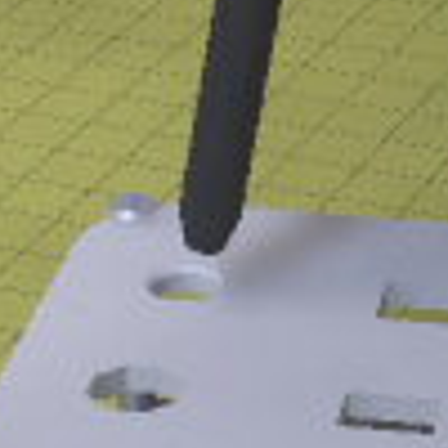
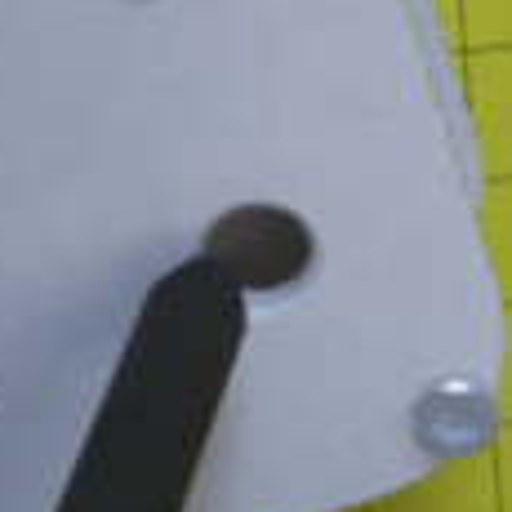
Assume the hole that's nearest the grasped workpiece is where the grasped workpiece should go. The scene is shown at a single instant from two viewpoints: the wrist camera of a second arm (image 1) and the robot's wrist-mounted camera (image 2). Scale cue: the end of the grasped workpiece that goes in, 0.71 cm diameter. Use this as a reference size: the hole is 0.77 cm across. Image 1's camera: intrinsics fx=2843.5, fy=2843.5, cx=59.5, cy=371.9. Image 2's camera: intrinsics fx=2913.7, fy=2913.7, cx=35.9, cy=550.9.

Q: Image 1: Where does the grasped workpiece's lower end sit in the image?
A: [204, 244]
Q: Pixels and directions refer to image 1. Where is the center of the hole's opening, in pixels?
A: [184, 282]
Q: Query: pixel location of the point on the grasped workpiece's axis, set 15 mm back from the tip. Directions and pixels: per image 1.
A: [225, 125]
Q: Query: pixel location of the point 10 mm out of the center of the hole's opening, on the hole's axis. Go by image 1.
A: [183, 202]
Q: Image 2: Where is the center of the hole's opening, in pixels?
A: [257, 261]
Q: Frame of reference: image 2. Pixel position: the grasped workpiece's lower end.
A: [207, 285]
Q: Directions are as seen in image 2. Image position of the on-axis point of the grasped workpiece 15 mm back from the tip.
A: [163, 397]
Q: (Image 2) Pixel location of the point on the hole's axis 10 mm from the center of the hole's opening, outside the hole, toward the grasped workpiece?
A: [257, 328]
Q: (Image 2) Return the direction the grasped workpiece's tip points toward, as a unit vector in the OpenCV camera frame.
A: [0.23, -0.55, 0.81]
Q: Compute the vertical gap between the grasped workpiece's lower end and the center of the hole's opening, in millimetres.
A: 6.1
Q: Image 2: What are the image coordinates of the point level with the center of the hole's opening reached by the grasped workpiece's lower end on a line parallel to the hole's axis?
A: [208, 245]
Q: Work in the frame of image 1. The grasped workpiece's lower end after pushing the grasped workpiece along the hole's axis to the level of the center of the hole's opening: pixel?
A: [204, 293]
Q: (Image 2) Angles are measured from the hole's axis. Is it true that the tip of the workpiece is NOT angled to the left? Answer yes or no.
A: yes
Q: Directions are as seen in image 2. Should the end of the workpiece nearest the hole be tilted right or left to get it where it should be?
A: left
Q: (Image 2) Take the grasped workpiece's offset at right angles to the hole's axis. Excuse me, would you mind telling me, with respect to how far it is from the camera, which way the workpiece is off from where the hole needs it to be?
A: Too near the camera
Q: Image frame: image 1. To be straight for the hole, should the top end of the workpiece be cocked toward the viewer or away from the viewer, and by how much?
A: Away from the viewer, 4°
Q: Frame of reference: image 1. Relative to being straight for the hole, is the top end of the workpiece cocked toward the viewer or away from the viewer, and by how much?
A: Toward the viewer, 4°
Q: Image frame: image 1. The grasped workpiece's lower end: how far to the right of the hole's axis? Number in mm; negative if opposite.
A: 2.2
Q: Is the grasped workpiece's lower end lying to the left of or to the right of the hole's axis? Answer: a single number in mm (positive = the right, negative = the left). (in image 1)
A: 2.2
